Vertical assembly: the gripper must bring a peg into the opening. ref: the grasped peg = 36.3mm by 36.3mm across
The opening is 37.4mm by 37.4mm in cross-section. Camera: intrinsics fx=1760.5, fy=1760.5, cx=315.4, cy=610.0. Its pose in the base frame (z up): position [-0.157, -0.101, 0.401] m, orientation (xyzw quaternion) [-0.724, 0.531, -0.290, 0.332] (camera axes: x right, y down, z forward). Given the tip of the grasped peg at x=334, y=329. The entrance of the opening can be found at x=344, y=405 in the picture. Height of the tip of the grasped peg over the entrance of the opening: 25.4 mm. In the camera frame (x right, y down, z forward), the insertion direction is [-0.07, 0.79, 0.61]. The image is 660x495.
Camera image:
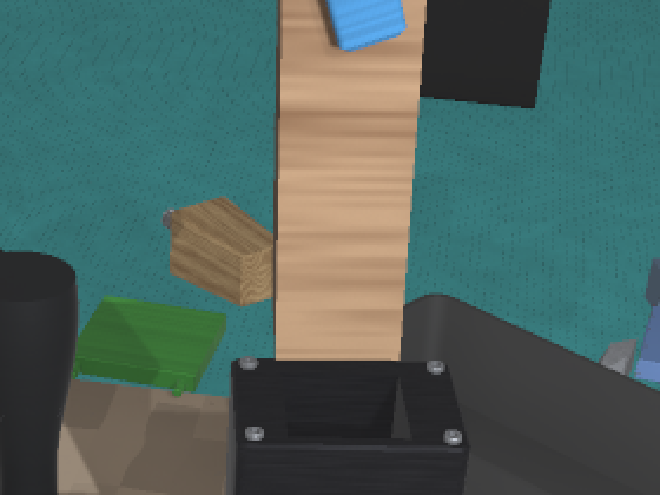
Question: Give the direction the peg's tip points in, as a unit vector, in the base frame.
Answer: [0.07, -0.02, -1.00]
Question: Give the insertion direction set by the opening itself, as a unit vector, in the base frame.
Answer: [0.00, 0.00, -1.00]
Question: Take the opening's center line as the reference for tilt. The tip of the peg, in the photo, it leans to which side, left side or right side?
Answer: right
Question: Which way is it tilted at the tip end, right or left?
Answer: right
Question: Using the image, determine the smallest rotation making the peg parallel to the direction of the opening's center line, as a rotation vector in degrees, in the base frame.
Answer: [1, 4, 0]
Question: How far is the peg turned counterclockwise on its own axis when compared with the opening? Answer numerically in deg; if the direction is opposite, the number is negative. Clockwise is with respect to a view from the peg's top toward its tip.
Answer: -1
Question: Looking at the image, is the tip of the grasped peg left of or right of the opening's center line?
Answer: left
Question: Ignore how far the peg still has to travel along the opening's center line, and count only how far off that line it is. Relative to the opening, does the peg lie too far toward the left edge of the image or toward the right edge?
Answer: It lies too far toward the left edge.
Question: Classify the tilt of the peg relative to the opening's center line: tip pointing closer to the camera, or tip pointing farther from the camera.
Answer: farther
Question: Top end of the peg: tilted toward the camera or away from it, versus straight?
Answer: Toward
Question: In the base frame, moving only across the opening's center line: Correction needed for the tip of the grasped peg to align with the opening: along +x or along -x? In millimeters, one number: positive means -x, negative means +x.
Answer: -0.4
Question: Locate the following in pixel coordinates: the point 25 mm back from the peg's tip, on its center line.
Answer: x=337, y=255
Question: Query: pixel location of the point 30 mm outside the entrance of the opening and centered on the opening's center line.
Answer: x=352, y=318
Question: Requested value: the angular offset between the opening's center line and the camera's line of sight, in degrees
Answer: 59
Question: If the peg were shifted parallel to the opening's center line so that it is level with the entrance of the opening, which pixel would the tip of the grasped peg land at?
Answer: x=328, y=402
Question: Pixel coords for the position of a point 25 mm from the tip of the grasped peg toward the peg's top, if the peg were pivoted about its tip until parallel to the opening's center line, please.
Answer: x=340, y=253
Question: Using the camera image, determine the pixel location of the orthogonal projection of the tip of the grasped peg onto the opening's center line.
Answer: x=351, y=332
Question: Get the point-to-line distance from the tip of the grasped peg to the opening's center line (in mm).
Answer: 5.3
